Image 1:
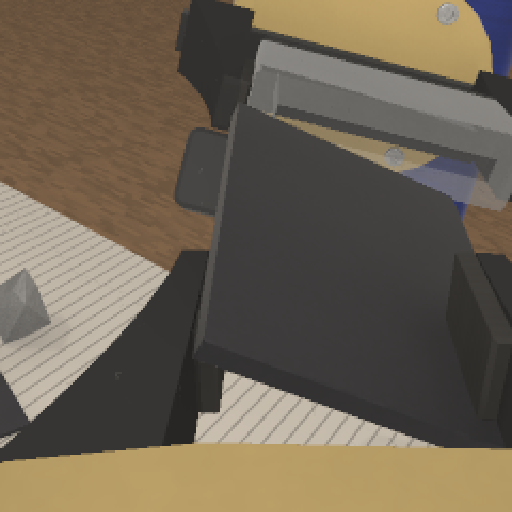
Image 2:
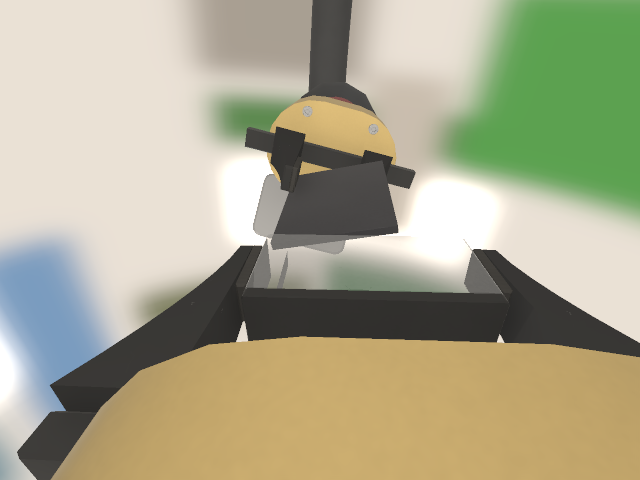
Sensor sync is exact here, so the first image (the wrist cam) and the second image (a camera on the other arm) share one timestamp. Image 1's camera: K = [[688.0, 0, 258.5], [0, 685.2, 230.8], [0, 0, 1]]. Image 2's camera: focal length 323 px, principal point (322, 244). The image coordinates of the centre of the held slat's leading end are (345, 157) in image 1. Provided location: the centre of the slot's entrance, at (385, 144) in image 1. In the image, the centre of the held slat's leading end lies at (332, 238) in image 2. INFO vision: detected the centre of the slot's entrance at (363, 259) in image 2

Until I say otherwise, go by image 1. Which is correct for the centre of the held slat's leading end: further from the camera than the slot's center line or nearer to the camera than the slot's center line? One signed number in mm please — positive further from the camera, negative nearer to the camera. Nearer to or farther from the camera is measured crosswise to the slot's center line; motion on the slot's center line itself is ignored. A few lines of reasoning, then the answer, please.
Image 1: leading end at (345, 157), slot at (385, 144)
Image 2: leading end at (332, 238), slot at (363, 259)
Let g be the gap along the axis, d the offset away from image 1's camera, and s the offset to the right in image 1
s ≈ -7.0 mm
In image 1 it looks -0.2 mm out along the axis: 0.38 g + 0.92 d + 0.07 s = -0.2
In image 2 it looks -8.3 mm across the axis (right is positive): 0.66 d + 0.75 s = -8.3
Solving: g = 12.0 mm, d = -4.6 mm
Answer: -4.6
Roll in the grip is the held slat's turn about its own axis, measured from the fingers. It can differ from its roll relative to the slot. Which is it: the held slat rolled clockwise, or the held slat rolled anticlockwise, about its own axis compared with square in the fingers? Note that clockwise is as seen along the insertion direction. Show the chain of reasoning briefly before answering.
Across its leading end, its midline runs from (235, 108) to (447, 203)
Square in the fingers, that would run from (225, 156) to (466, 158)
So it's rolled about 25° clockwise
Answer: clockwise
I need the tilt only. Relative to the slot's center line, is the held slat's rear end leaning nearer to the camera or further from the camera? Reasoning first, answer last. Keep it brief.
Leading end at (345, 157)
50 mm back along its center line: (381, 382)
If it were straight, that would be at (384, 349)
The difference has a component of 32.5 px further from the camera
At about 7.96 px/mm, that's 32.5 / 7.96 = 4.1 mm
Its rear end leans asin(4.1 / 50) = 5° that way, so its leading end points nearer to the camera
Answer: further
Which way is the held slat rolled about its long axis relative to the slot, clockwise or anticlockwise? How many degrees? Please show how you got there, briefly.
Across its leading end, its midline runs from (235, 108) to (447, 203)
Matched to the slot, that would run from (227, 129) to (458, 184)
So it's rolled about 11° clockwise
Answer: clockwise, 11°
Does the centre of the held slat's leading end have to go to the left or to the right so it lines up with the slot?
right
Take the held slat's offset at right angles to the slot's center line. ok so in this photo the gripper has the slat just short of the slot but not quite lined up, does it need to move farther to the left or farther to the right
farther to the right
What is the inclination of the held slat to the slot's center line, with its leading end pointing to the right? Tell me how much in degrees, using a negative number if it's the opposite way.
1
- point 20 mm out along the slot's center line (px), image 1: (401, 191)
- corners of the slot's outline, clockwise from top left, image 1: (278, 104), (497, 159), (487, 181), (271, 127)
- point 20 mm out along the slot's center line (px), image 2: (359, 226)
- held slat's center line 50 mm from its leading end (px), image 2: (337, 175)
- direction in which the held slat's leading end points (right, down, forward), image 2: [-0.07, 0.56, -0.83]
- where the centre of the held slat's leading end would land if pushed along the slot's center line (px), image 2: (331, 259)
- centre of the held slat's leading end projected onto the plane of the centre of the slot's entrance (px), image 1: (340, 132)
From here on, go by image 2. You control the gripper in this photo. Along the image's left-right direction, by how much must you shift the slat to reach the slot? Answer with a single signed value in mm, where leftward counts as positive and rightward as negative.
-8.4 mm
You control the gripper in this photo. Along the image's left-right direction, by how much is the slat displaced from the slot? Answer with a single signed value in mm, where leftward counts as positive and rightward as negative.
+8.4 mm
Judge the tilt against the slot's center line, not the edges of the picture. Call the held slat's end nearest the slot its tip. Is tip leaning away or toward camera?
away
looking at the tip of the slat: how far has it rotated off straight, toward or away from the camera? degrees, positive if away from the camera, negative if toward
+5°
